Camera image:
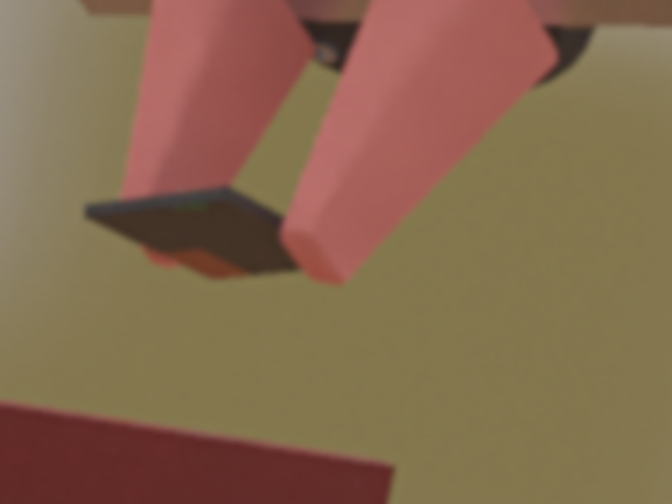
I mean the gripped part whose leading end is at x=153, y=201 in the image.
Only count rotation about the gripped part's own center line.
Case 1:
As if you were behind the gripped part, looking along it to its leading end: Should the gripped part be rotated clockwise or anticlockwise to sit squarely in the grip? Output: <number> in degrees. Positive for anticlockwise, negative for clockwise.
10
